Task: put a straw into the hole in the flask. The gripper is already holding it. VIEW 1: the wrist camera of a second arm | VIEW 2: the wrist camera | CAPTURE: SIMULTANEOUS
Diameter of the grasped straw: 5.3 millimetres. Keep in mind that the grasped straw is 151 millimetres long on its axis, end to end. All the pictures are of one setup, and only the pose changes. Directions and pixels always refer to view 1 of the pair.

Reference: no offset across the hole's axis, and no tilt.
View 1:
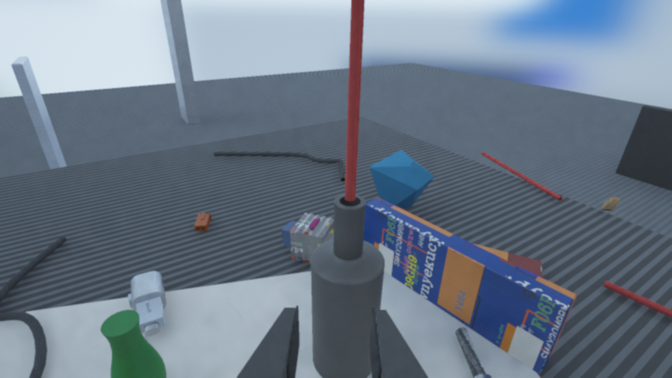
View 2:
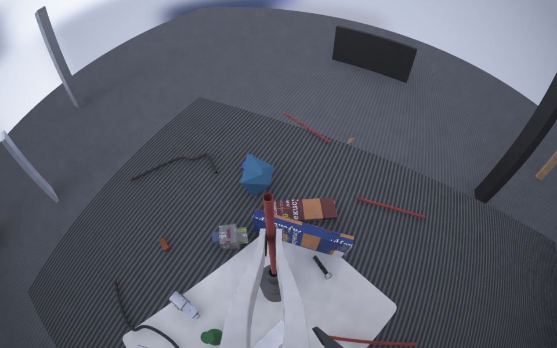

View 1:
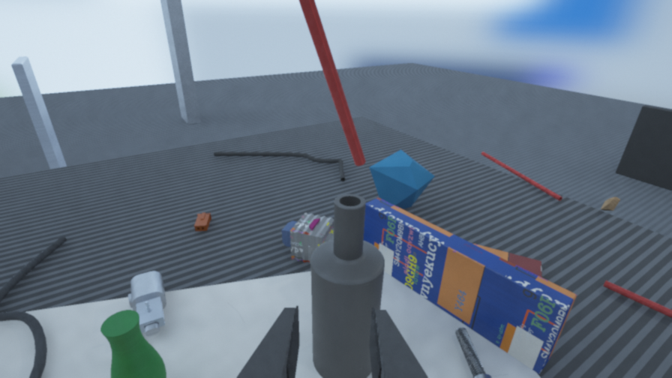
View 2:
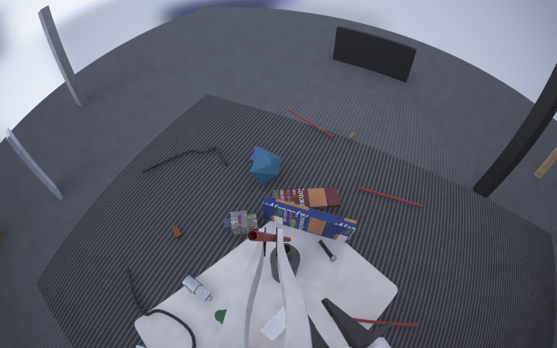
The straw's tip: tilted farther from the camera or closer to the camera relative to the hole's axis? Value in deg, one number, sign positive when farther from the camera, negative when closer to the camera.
+16

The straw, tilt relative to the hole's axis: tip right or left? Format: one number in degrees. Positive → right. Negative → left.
+17

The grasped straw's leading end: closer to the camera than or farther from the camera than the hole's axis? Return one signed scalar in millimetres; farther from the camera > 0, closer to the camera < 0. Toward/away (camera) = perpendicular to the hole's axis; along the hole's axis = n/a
+2

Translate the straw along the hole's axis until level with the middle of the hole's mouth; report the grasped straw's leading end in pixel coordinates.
(358, 199)

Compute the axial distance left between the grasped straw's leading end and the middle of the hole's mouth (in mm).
20

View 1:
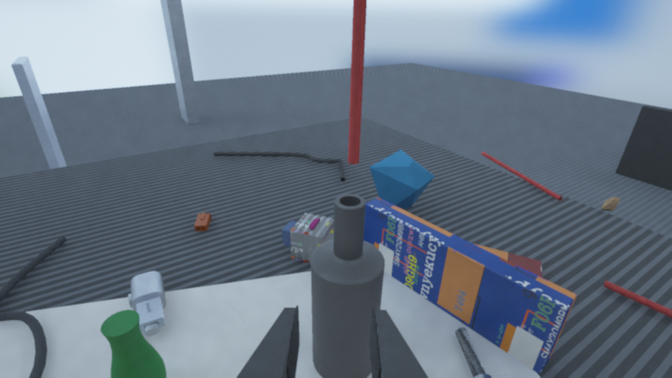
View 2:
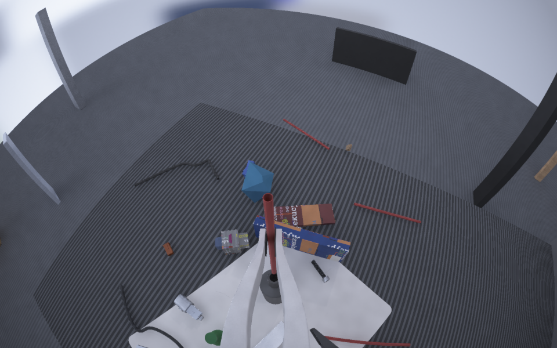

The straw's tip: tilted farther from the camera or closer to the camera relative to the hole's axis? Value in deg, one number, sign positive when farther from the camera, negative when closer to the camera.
0

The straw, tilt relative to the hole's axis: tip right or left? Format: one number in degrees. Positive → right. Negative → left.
0

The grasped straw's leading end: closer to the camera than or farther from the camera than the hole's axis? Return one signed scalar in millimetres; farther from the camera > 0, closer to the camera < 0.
+1

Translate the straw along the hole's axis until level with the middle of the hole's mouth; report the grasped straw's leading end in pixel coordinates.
(351, 199)

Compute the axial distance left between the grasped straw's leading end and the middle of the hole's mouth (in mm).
21
